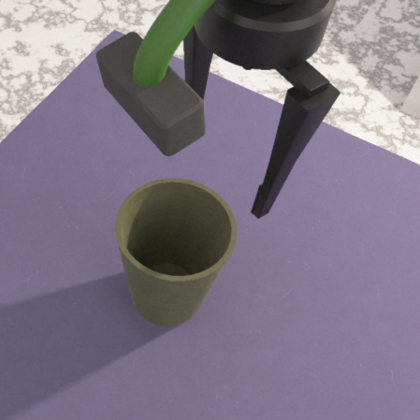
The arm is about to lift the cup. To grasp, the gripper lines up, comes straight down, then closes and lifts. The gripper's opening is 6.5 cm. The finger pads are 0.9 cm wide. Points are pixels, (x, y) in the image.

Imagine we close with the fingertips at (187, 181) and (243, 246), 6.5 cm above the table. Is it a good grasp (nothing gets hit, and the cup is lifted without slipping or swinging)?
No.
